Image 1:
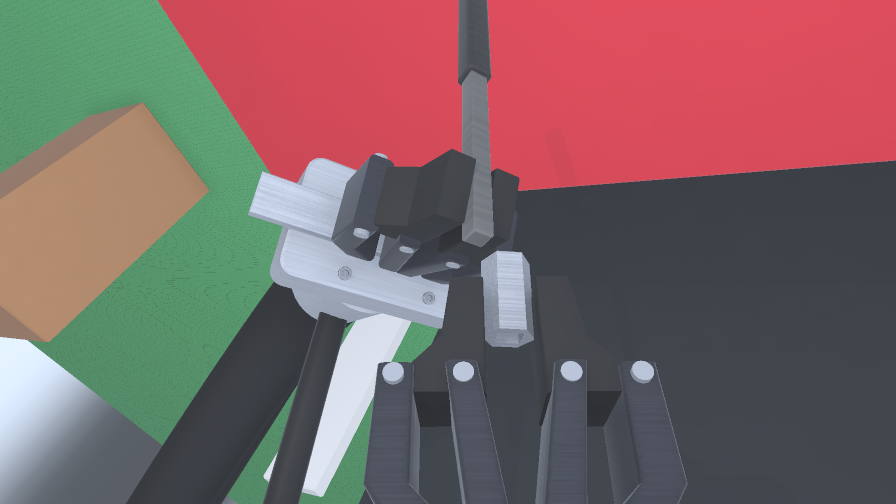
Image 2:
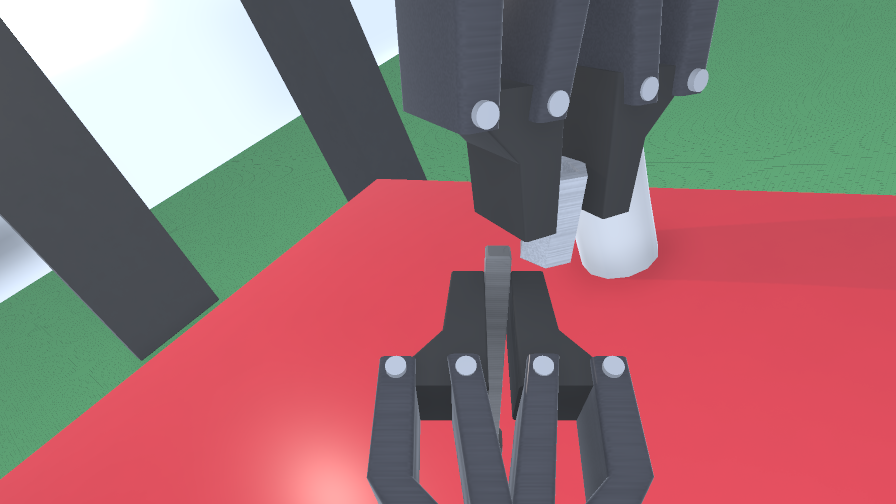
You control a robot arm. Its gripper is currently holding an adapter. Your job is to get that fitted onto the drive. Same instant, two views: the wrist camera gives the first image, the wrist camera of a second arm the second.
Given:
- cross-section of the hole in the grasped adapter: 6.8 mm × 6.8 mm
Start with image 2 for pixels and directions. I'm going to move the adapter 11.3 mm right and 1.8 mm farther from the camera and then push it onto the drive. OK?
No. That move goes the wrong way. Swing the adapter's tail end 2 deg left and 3 deg farther from the camera, pivoting on its leading end. Turn it 25 deg clockwise, as seen from its tail end. Shift the adapter 11.3 mm left and 1.8 mm farther from the camera. Then guide it straight on.
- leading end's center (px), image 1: (505, 262)
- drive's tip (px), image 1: (477, 239)
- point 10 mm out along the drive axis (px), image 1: (478, 270)
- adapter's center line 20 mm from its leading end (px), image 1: (508, 328)
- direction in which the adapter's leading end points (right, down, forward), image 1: [0.01, -0.85, 0.52]
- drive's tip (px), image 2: (498, 250)
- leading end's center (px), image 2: (544, 253)
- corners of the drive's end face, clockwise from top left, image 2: (487, 245), (508, 245), (509, 256), (488, 255)
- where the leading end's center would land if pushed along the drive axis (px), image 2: (544, 258)
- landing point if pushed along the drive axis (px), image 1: (504, 257)
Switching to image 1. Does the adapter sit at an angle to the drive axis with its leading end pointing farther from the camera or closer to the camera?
closer
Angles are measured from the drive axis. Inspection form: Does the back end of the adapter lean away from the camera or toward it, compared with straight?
The back end leans 4° away from the camera.
